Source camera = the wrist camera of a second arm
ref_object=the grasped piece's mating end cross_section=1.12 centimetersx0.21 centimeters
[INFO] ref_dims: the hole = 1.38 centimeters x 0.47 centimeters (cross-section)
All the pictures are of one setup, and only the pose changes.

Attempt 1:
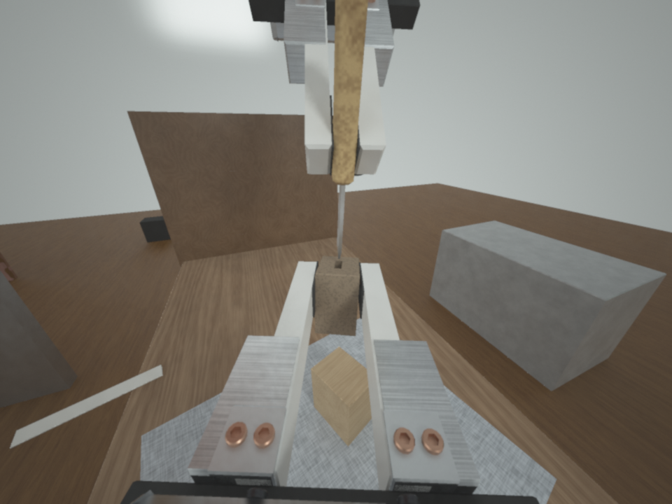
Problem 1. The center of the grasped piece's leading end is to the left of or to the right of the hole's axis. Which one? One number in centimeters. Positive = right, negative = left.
0.01
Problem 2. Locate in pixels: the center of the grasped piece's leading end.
(338,257)
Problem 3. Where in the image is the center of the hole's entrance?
(338,264)

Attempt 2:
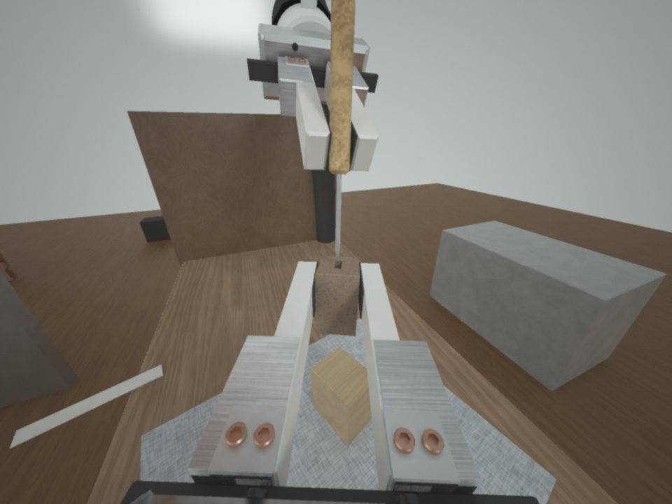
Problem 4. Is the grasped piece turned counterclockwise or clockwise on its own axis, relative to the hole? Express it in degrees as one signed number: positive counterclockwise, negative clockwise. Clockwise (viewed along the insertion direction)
0
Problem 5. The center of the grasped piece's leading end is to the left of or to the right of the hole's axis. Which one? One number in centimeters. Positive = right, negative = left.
-0.07
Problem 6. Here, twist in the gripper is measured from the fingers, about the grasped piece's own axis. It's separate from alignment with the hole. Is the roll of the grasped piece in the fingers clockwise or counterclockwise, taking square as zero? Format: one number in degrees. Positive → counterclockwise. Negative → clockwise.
-17
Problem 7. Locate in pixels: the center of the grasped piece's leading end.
(337,260)
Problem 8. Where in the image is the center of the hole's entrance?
(338,264)

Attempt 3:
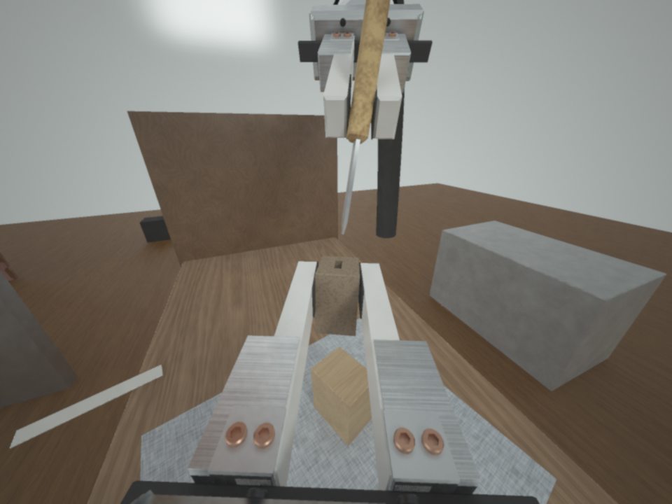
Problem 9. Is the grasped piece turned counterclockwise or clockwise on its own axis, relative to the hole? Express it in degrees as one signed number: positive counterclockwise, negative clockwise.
9
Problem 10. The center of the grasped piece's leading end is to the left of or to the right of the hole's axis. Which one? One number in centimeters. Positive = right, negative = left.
0.19
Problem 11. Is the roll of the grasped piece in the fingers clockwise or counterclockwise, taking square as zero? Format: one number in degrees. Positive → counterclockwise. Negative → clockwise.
9
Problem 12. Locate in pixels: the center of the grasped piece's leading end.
(342,233)
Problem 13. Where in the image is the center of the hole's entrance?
(338,264)

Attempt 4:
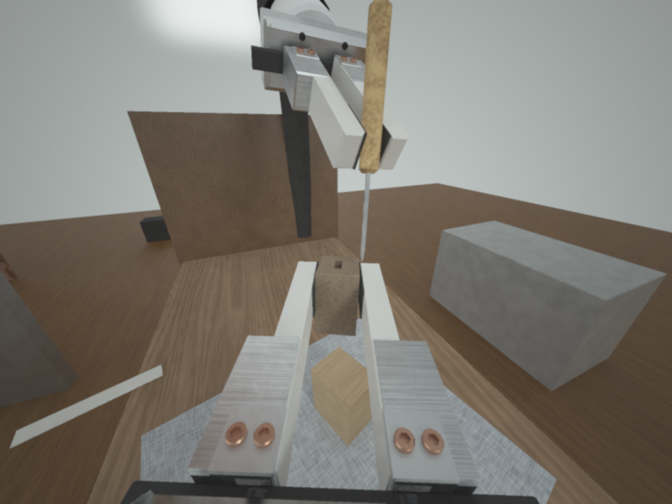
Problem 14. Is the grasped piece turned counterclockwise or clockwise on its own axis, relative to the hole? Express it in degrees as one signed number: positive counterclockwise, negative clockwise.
0
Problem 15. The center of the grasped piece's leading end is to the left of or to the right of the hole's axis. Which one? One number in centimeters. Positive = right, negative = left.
1.51
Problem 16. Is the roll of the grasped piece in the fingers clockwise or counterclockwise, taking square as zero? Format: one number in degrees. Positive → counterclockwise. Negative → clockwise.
-25
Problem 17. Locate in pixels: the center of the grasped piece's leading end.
(361,259)
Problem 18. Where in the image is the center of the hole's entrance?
(338,264)

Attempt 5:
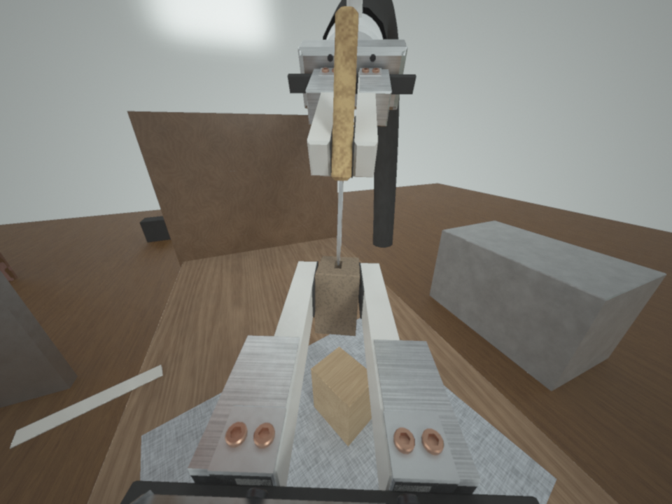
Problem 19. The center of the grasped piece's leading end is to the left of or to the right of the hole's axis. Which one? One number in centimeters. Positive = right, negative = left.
0.00
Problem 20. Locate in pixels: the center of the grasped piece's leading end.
(338,264)
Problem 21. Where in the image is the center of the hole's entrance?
(338,264)

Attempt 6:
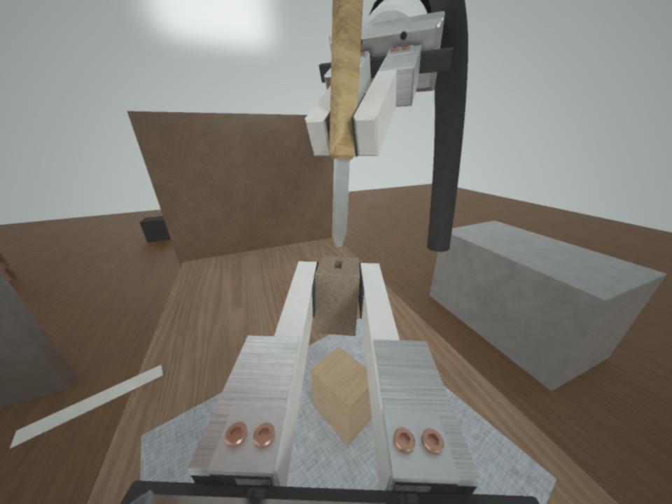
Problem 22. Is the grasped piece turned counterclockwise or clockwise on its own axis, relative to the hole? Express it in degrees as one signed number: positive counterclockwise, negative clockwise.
-40
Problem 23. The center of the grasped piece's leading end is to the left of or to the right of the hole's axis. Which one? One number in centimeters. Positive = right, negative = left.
0.00
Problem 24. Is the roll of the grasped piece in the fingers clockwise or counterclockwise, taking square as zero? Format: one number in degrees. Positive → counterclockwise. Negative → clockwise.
-25
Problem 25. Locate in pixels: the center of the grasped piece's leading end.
(339,246)
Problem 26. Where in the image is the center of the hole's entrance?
(338,264)

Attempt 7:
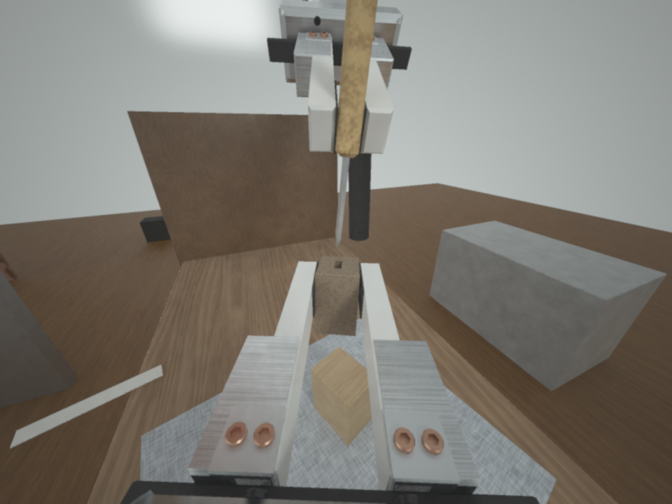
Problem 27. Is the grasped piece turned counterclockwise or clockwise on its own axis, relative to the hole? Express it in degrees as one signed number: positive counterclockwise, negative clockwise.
10
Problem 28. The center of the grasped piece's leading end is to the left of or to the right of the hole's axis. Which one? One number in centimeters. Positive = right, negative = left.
-0.12
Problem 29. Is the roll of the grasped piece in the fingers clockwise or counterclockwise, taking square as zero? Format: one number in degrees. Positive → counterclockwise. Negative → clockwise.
2
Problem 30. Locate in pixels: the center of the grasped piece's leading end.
(337,246)
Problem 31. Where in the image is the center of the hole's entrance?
(338,264)

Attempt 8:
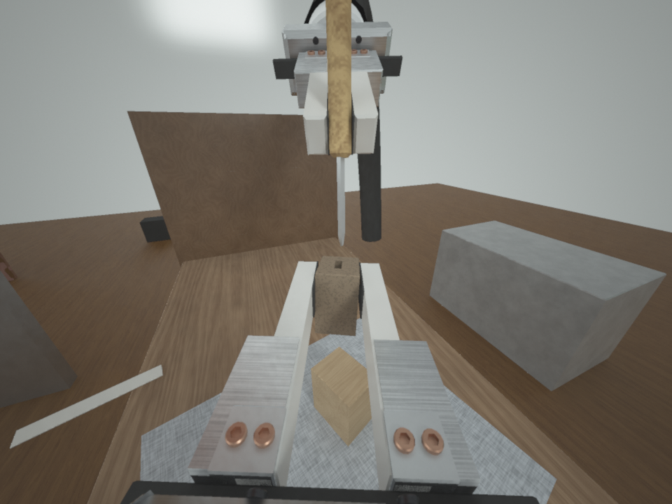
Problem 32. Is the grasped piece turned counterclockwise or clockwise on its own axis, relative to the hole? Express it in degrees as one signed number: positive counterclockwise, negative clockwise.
-9
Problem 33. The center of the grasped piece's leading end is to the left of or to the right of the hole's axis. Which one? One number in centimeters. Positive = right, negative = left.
0.19
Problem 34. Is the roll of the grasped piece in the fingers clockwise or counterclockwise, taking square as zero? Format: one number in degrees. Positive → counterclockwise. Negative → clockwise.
-14
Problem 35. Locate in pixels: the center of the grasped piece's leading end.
(341,245)
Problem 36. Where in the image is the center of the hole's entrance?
(338,264)
